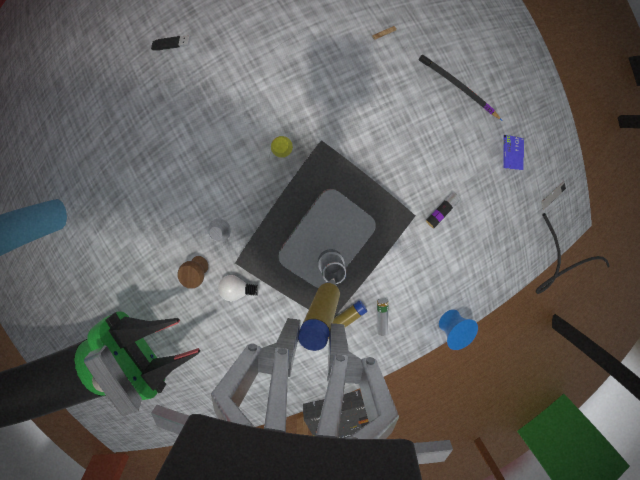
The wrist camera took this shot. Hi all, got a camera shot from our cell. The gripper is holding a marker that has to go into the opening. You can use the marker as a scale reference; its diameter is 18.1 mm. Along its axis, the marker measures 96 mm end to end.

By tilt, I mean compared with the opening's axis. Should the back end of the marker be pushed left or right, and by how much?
Right, 14°
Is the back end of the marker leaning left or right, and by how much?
Left, 14°
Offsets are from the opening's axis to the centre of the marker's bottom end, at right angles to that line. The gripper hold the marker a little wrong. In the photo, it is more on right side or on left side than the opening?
Left side
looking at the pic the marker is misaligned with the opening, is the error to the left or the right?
to the left
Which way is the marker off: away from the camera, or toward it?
away
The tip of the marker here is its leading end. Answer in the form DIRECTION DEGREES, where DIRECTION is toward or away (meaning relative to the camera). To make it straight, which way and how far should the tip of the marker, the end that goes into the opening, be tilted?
toward 6
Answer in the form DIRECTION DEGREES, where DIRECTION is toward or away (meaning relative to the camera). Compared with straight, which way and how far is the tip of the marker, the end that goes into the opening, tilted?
away 6
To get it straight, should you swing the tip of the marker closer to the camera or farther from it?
closer
